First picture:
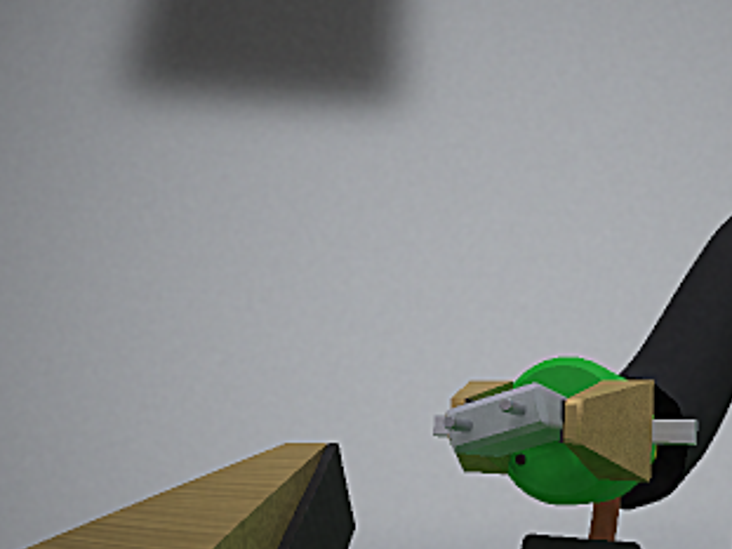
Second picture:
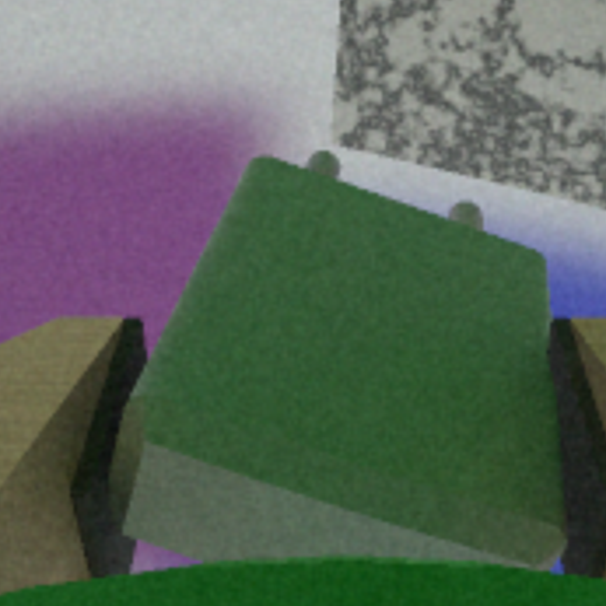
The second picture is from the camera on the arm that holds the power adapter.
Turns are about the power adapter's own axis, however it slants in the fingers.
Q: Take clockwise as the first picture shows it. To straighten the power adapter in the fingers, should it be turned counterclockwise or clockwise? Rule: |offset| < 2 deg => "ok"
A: Clockwise
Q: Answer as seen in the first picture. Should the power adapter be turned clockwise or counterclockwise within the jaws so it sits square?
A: Clockwise
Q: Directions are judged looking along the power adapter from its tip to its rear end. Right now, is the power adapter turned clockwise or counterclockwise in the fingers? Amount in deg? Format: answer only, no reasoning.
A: Counterclockwise, 18 deg
